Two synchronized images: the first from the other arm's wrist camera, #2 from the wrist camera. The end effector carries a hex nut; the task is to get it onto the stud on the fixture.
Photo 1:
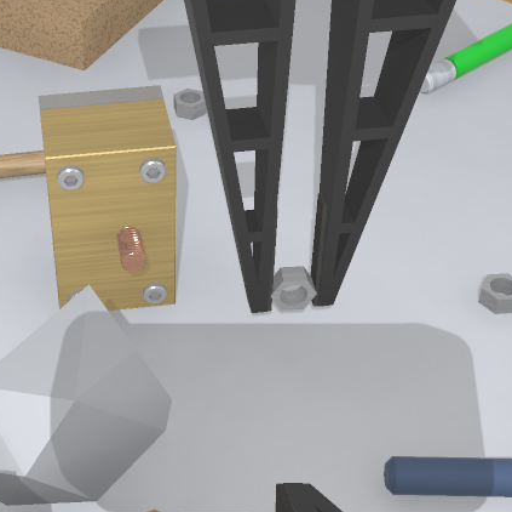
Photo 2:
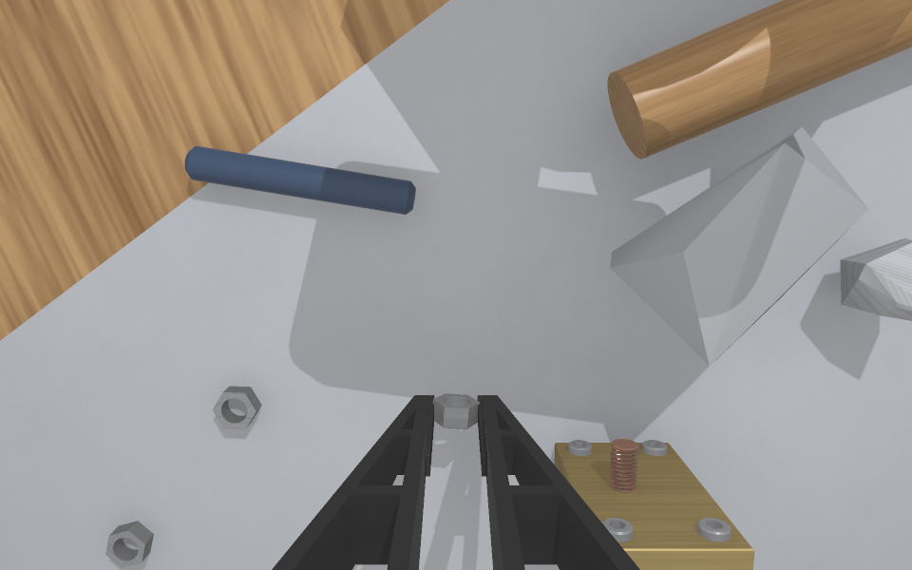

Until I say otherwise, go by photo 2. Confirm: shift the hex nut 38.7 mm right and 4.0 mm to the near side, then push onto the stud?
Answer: No. Tilt the hex nut's rear end 3.9° left, pivoting on its leading end. Then make that move, and guide it straight on.
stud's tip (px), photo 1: (133, 262)
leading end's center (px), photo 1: (290, 280)
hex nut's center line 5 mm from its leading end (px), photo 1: (293, 294)
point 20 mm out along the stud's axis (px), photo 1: (144, 321)
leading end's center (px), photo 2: (455, 421)
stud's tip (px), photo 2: (624, 443)
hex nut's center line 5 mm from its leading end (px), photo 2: (456, 401)
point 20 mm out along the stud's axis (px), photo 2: (628, 356)
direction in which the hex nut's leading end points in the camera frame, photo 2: [-0.07, 0.99, 0.15]
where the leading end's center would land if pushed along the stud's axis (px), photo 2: (455, 427)
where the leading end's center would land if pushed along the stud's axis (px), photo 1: (289, 276)
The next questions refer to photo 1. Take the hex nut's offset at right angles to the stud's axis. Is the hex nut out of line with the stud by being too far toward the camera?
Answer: No
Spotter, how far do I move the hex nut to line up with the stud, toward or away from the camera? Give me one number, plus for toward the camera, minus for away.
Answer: +17.2 mm
